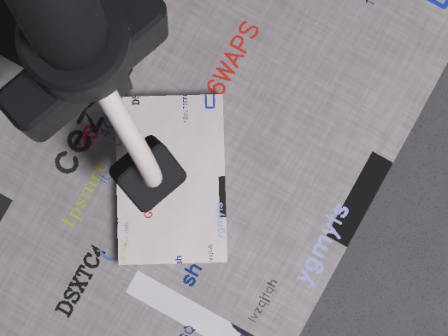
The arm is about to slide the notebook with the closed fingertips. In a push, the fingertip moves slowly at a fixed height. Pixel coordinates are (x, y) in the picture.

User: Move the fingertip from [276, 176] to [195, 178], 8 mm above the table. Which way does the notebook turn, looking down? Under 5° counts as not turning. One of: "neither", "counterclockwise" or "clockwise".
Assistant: neither
